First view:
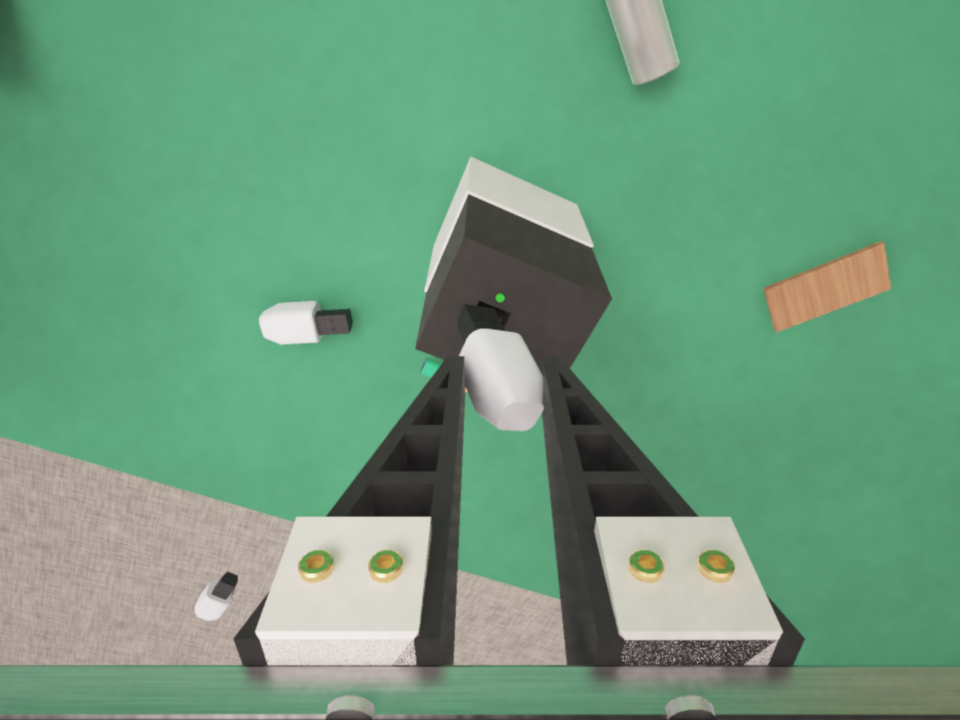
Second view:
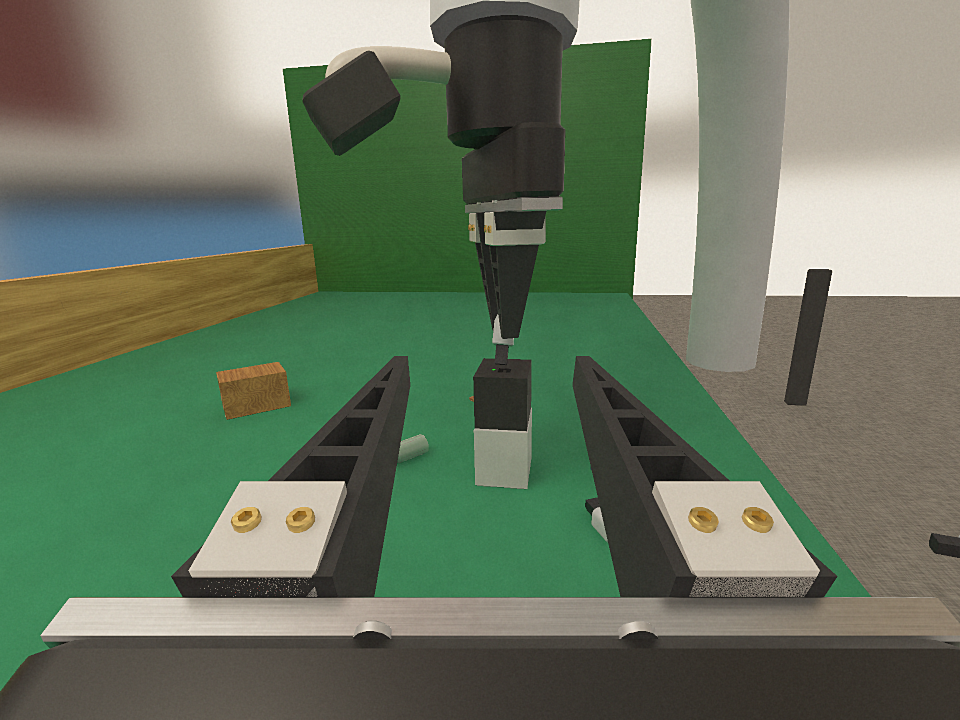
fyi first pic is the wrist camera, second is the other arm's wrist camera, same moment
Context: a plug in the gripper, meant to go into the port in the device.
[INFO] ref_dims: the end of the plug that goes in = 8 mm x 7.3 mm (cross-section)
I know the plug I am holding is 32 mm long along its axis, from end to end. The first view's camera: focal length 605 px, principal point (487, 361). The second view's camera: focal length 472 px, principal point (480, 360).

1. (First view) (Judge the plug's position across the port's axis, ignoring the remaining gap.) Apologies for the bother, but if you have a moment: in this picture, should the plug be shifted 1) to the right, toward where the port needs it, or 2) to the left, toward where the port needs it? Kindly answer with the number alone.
1
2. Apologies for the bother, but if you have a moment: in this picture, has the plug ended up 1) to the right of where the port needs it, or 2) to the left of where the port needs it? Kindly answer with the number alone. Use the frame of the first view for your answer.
2
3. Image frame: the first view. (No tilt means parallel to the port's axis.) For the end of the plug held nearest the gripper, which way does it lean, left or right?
right
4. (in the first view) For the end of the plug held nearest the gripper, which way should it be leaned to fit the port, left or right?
left
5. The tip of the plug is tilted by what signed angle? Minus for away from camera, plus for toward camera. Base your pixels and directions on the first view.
+12°
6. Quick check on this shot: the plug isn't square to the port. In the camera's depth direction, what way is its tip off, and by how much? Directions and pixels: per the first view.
Toward the camera, 12°
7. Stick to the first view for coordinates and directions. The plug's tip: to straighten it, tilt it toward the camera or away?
Away, by 12°.
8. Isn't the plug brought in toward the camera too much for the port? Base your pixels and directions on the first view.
Yes
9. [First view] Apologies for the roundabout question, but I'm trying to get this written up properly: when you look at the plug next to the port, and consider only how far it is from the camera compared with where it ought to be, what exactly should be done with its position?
Move it farther from the camera
